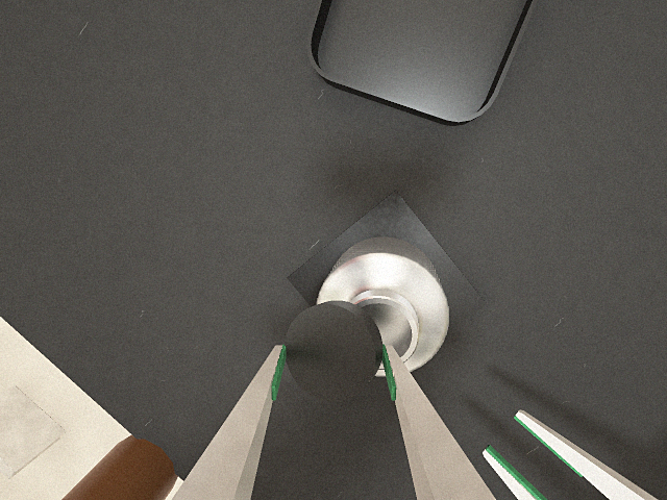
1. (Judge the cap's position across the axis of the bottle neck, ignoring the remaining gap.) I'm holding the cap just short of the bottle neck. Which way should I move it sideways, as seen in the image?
Right.
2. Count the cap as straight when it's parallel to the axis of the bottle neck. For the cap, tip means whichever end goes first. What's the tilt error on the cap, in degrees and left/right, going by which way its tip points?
13° right
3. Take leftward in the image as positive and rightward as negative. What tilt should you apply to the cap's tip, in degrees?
13°
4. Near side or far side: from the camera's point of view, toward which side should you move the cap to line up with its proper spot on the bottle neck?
Near side
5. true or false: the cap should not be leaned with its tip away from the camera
true
